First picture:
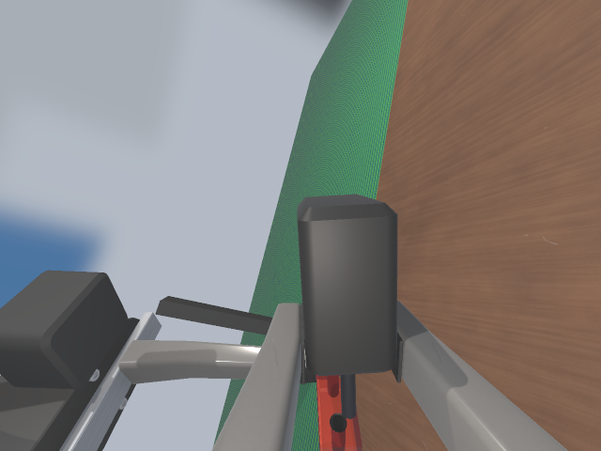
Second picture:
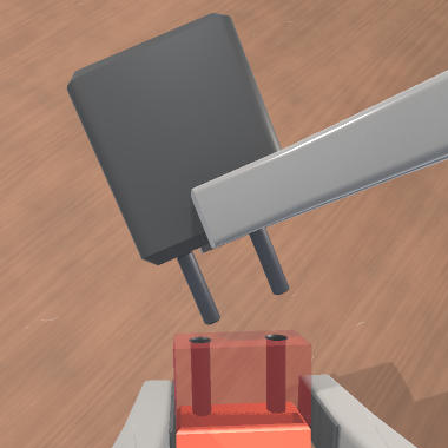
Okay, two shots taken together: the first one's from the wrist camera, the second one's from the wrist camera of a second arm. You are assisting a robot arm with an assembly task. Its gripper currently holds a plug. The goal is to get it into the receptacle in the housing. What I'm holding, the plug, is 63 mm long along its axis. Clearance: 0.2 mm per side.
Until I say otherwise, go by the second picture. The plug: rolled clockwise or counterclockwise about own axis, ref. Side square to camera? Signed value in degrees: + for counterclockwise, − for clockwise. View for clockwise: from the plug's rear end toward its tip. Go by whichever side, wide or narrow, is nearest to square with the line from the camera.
8.0

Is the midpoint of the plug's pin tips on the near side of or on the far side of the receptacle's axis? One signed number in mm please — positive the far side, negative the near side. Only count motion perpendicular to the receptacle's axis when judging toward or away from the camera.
3.0

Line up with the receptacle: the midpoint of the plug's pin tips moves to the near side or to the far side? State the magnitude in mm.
3.0 mm to the near side

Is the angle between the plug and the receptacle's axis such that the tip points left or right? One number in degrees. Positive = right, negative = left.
21.2

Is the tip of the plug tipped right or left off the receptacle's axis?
right

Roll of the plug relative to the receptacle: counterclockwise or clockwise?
counterclockwise
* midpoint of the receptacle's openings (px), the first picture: (335, 391)
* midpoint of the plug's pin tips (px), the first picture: (343, 389)
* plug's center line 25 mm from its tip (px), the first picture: (341, 319)
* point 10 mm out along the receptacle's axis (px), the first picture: (334, 376)
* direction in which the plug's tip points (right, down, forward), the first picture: [0.06, 0.98, 0.18]
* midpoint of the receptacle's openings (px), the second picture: (238, 338)
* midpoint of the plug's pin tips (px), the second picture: (247, 307)
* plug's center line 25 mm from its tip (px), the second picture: (209, 215)
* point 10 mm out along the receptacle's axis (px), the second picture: (237, 299)
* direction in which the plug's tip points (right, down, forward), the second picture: [0.39, 0.91, 0.10]
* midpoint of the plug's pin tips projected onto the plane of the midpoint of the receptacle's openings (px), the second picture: (247, 335)
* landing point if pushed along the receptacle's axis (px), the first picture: (343, 400)
